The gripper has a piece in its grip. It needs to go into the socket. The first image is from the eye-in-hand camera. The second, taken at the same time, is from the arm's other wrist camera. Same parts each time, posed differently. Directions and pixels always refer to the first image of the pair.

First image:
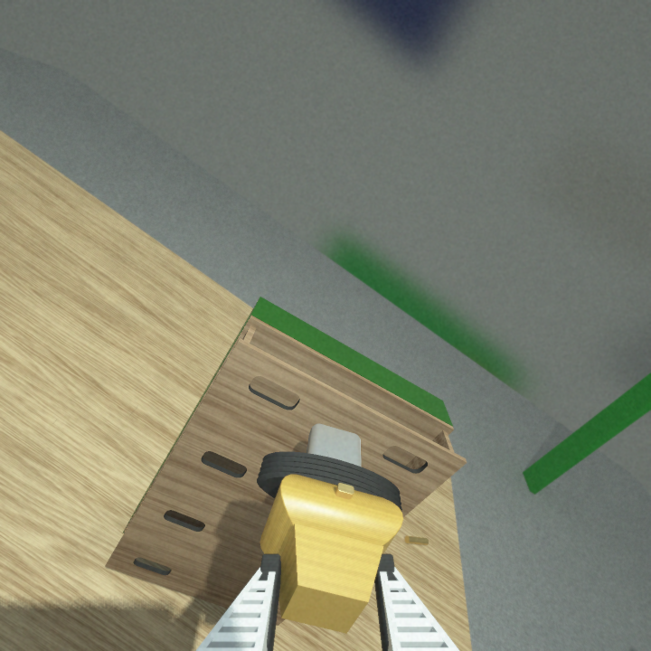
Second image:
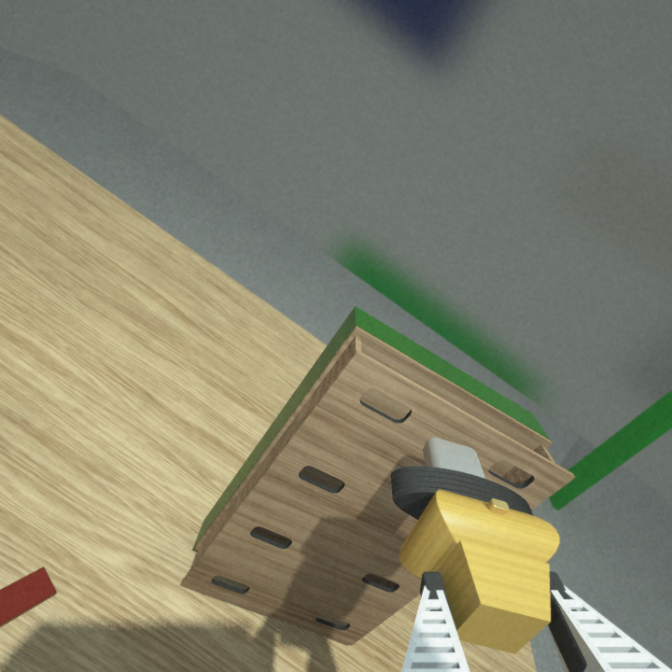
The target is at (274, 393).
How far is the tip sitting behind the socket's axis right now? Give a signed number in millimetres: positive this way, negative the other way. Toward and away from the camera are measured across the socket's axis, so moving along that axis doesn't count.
12.4

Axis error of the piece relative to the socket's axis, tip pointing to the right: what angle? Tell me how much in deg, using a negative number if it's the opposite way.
2

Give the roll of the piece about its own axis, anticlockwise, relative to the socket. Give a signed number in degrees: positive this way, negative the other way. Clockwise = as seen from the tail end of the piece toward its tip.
15

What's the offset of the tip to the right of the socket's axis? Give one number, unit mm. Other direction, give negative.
29.1

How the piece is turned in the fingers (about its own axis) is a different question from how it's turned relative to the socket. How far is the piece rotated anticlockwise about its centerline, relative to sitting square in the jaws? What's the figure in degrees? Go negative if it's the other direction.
-17

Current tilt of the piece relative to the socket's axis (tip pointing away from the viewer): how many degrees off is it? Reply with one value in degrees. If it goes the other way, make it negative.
0
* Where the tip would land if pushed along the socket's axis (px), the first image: (335, 422)
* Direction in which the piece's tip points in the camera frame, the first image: [0.06, -0.46, 0.89]

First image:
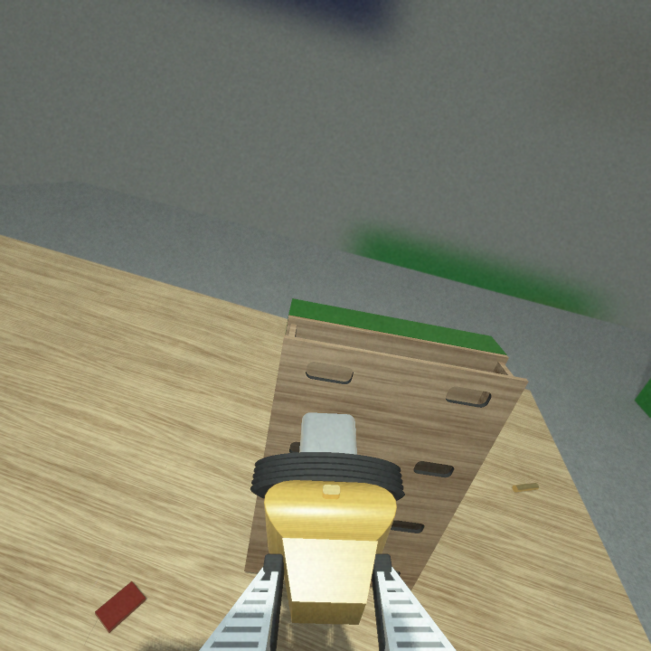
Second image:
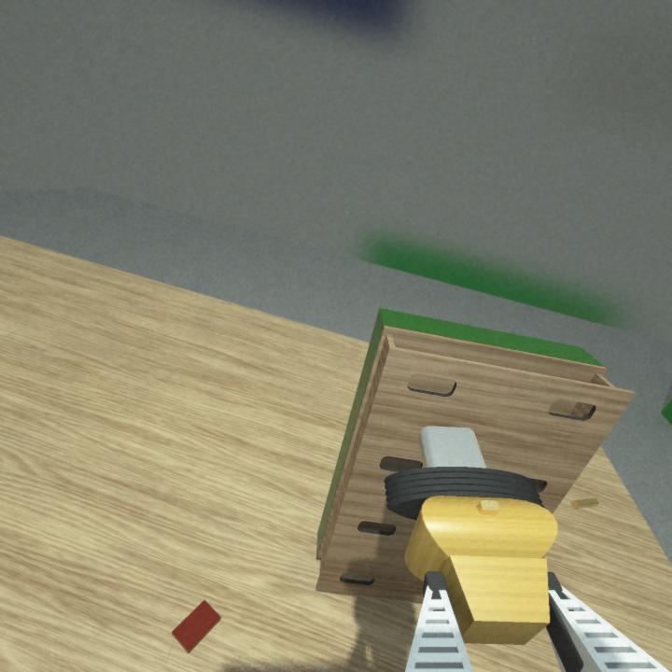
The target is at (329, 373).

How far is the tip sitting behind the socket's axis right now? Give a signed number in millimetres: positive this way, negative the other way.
3.8

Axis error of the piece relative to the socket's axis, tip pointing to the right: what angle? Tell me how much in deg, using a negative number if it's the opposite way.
0

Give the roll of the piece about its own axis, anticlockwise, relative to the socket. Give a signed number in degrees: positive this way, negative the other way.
8

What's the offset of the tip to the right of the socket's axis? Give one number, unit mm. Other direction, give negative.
-0.6

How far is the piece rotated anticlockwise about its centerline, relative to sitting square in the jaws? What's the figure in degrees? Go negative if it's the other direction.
-4

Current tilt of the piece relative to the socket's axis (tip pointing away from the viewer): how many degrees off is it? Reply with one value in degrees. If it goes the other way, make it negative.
-9
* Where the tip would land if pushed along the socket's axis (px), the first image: (328, 379)
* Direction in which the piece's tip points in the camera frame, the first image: [0.01, -0.60, 0.80]

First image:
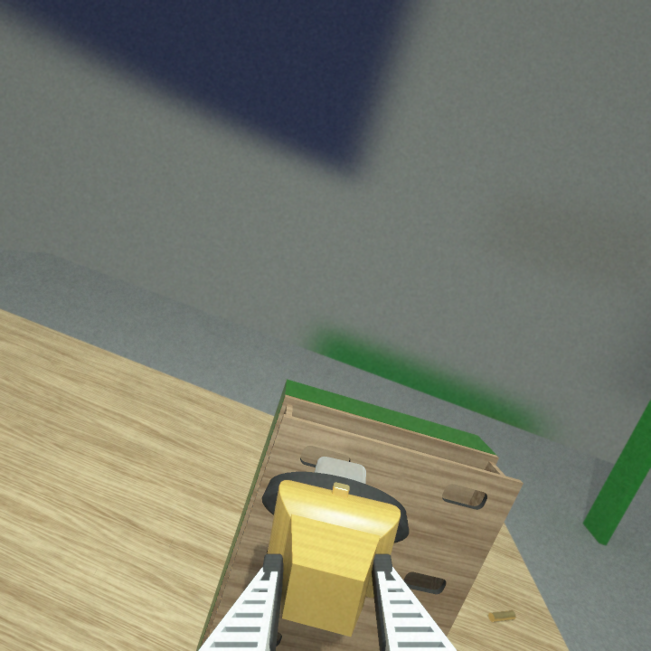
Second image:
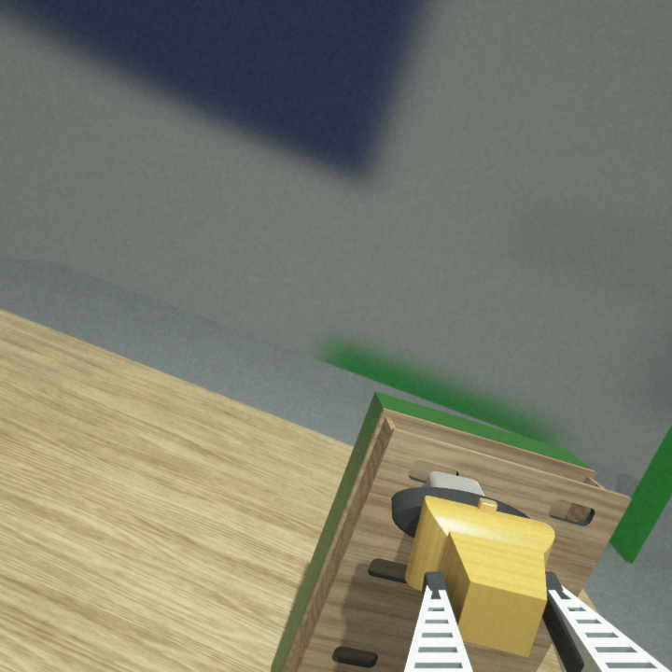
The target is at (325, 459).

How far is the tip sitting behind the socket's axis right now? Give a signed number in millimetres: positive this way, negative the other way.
2.8

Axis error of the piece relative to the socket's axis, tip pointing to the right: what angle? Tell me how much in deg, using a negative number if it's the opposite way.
10

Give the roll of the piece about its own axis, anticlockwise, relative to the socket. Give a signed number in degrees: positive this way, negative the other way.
8

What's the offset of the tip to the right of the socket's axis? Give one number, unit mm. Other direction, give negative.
6.4

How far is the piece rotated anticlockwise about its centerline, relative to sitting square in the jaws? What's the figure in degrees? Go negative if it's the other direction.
-11

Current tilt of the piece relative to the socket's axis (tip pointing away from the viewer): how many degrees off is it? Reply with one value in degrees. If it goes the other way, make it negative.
5
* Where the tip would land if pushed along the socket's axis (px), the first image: (339, 462)
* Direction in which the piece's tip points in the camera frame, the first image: [0.11, -0.16, 0.98]

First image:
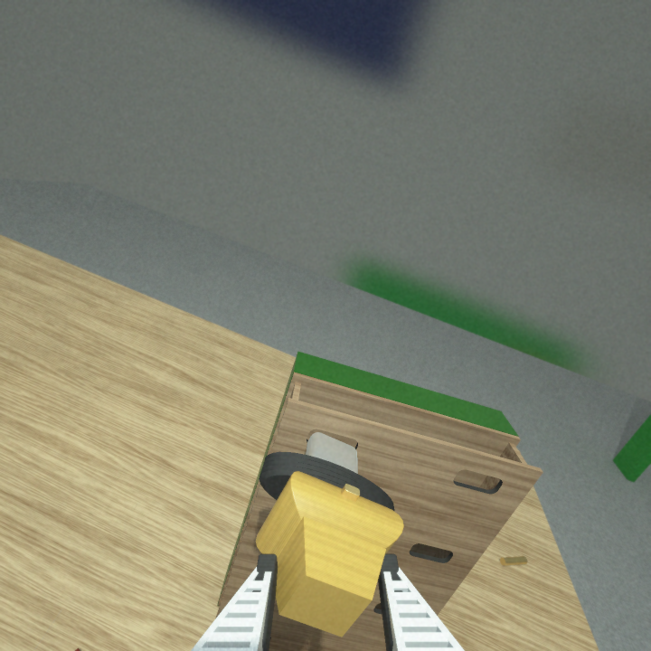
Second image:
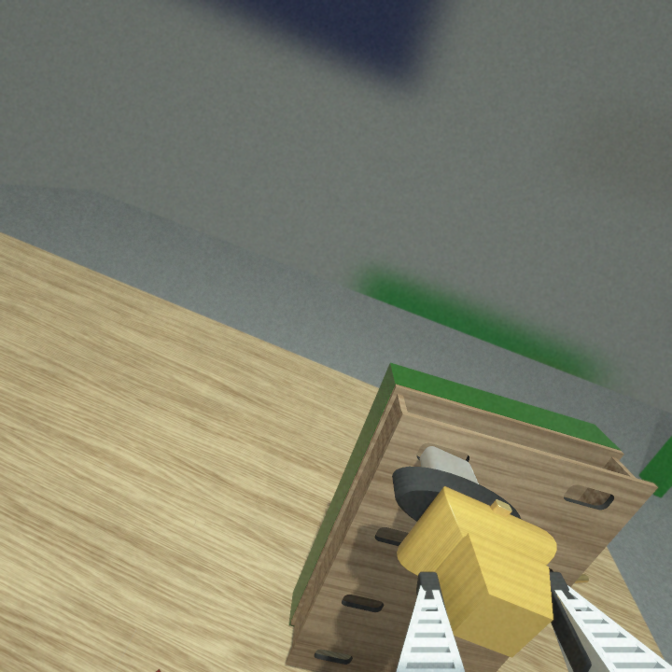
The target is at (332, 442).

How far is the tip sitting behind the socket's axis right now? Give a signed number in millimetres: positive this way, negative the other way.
-0.2

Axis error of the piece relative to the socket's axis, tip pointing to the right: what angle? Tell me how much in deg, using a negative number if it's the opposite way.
1

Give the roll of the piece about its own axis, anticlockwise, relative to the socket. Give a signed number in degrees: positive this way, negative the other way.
-8

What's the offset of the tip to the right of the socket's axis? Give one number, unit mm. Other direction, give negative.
0.0

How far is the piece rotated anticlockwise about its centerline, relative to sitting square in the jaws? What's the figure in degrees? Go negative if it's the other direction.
-26

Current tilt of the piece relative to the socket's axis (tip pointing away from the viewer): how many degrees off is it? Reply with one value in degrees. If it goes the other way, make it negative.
2
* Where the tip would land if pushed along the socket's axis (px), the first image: (332, 442)
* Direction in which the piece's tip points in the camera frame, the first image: [0.04, -0.36, 0.93]

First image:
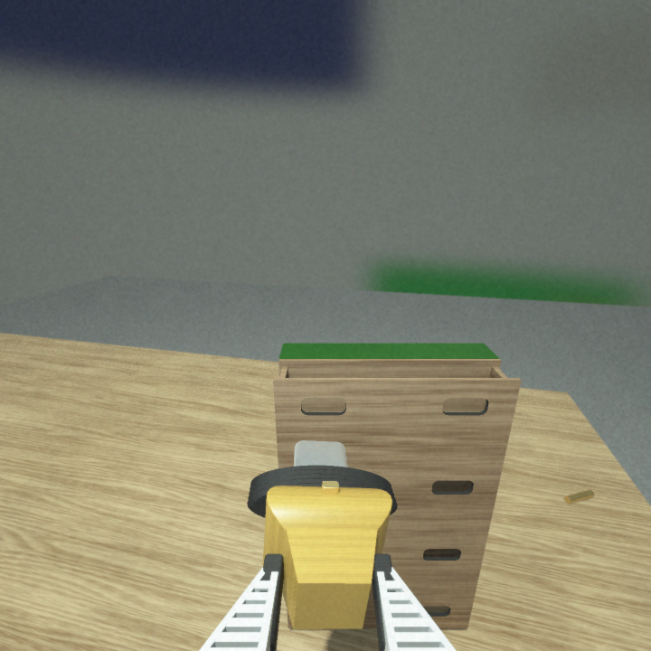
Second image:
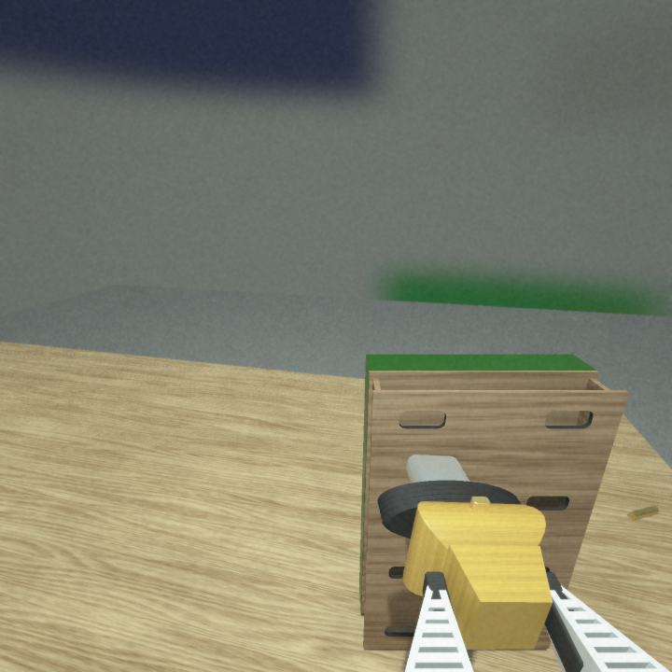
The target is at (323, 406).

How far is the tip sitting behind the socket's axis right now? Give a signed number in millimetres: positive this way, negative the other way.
4.8

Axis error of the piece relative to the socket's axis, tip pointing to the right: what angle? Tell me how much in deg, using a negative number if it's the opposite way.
-4

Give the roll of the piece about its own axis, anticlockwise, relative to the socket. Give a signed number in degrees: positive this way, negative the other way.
-6

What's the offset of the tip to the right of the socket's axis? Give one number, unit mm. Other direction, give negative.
-1.4

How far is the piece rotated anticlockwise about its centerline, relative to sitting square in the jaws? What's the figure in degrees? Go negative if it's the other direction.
-6

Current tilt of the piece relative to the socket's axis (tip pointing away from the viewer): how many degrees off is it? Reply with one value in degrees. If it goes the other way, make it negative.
2
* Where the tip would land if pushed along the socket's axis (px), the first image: (320, 414)
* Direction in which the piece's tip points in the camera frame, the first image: [-0.07, -0.34, 0.94]

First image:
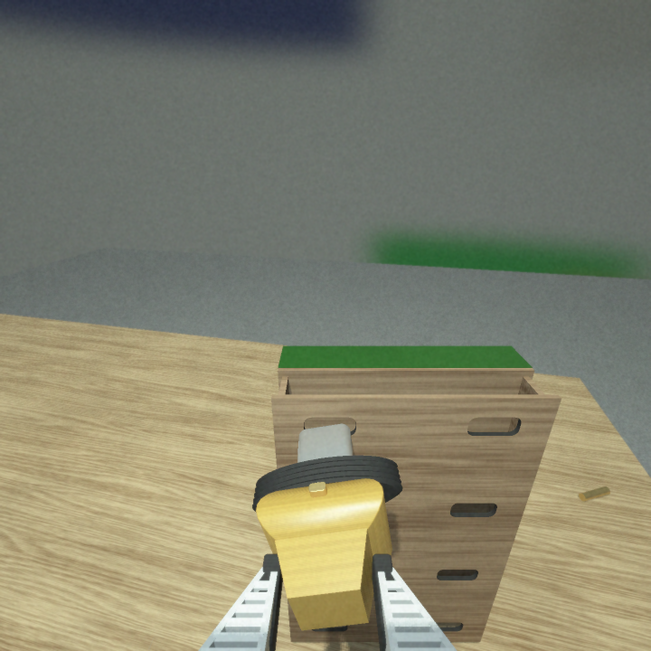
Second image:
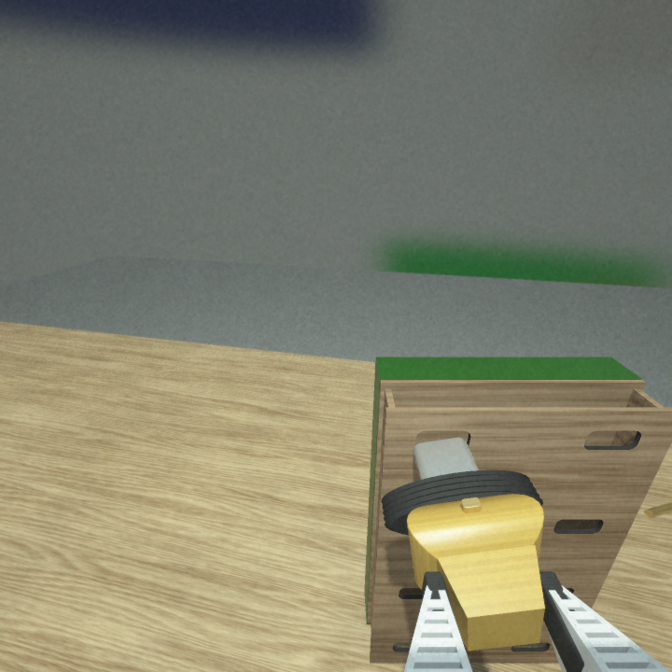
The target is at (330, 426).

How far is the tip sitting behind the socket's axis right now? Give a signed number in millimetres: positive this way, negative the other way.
1.6

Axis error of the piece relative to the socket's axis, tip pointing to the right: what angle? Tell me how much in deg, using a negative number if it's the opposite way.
-1

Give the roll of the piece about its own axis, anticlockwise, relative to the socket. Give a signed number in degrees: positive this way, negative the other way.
10

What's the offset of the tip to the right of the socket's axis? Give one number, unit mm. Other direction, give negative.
-2.2

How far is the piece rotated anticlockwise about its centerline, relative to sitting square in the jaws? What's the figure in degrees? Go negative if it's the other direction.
10

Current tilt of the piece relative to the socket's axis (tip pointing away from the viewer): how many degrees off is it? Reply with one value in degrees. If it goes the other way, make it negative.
-3
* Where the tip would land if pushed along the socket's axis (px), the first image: (325, 429)
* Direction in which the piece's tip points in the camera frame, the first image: [-0.02, -0.48, 0.88]
